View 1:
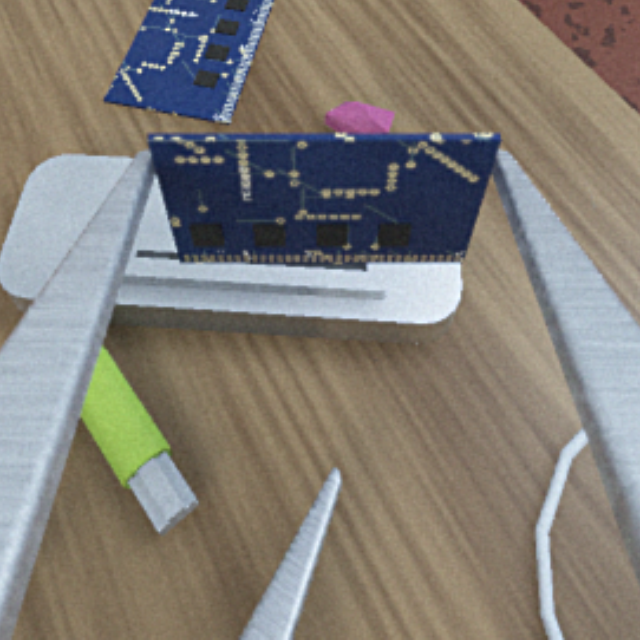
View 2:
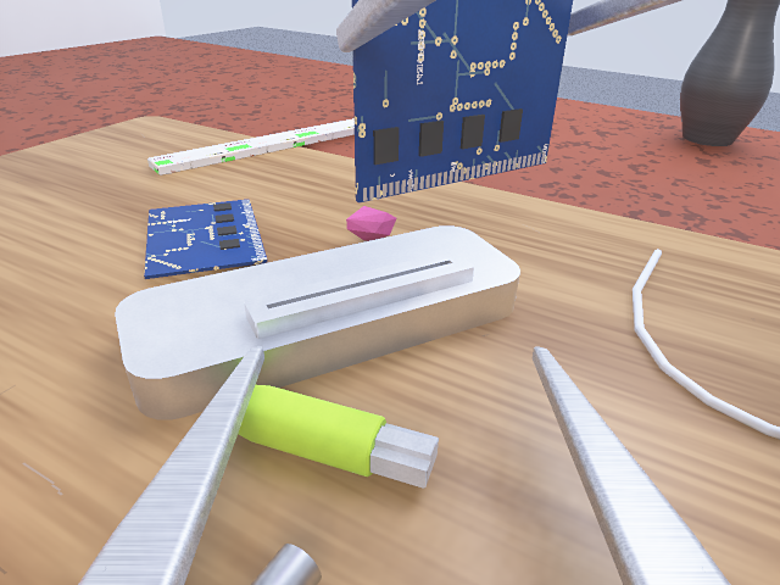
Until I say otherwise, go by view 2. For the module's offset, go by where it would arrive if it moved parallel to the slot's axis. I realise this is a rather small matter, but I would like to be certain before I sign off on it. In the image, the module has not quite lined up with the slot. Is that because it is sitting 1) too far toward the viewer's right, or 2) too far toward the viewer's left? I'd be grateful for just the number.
1
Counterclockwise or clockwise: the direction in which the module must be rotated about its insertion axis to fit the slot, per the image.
clockwise
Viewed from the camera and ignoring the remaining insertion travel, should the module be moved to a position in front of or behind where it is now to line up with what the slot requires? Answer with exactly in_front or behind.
behind
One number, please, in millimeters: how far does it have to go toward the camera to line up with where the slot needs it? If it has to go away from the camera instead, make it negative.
-4.6 mm
